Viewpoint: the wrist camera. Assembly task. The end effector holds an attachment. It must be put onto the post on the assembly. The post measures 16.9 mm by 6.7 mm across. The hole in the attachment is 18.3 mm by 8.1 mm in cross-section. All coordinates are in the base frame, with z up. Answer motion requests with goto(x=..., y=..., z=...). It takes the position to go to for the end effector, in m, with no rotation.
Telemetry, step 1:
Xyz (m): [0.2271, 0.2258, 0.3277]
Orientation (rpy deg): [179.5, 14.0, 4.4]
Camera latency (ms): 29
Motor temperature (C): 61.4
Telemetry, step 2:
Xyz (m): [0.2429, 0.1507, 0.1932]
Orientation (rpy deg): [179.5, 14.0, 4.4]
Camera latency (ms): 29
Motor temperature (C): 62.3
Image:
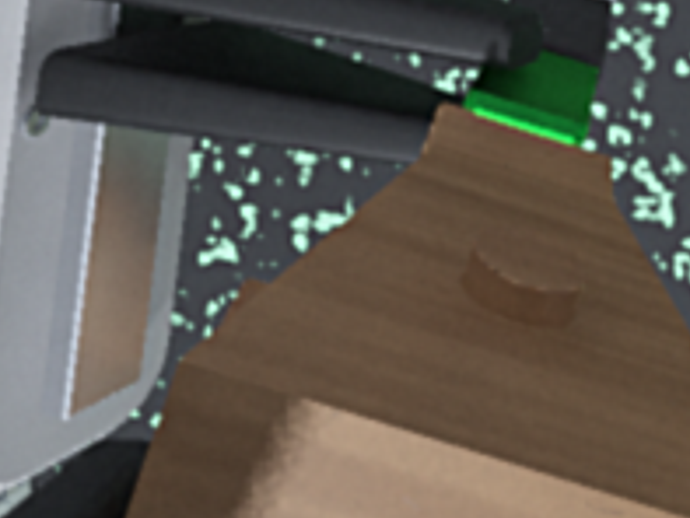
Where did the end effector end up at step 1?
[0.2271, 0.2258, 0.3277]
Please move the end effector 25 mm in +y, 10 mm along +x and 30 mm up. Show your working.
Now at [0.2429, 0.1507, 0.1932]
Move by [0.0100, 0.0250, 0.0300]
x: 0.2429 + 0.0100 = 0.2529
y: 0.1507 + 0.0250 = 0.1757
z: 0.1932 + 0.0300 = 0.2232
Answer: goto(x=0.2529, y=0.1757, z=0.2232)
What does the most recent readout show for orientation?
[179.5, 14.0, 4.4]
